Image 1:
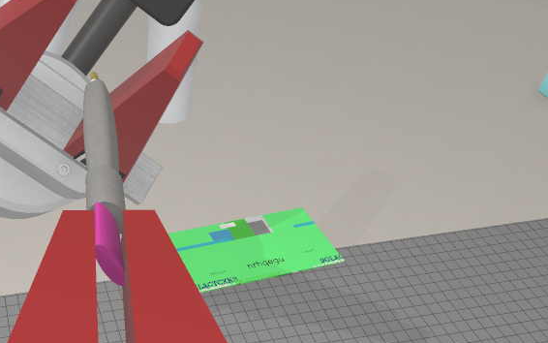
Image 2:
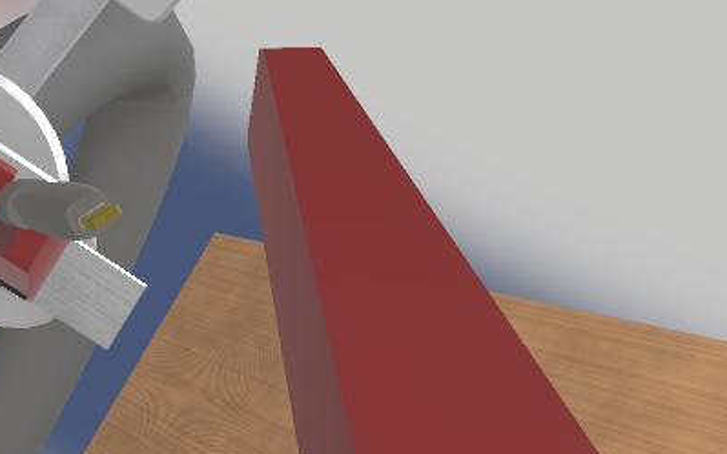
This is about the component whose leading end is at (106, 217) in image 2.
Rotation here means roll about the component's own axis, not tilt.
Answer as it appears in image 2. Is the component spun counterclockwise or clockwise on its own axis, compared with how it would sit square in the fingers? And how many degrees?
Clockwise, 27 degrees
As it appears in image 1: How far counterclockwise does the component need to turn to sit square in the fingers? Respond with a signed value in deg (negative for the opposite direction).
-27
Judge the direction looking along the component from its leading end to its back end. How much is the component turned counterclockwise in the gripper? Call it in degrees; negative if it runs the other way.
-27
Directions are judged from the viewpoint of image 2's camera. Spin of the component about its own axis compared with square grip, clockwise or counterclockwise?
Clockwise
